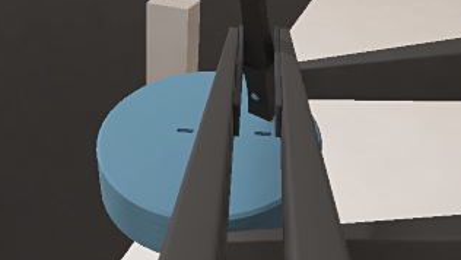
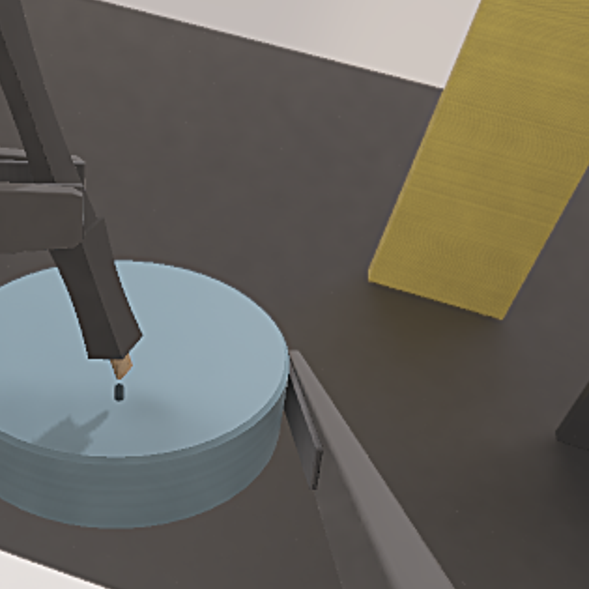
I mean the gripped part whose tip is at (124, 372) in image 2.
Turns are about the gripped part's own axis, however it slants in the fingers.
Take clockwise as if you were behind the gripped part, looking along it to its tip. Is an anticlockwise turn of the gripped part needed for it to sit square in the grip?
Yes
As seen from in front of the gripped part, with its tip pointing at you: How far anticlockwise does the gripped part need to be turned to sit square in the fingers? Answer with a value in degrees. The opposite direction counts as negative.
-28.2
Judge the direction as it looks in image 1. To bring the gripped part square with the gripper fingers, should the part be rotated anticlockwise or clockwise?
Anticlockwise
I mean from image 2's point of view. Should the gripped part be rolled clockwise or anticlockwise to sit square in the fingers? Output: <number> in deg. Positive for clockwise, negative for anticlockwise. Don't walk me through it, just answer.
-28.2
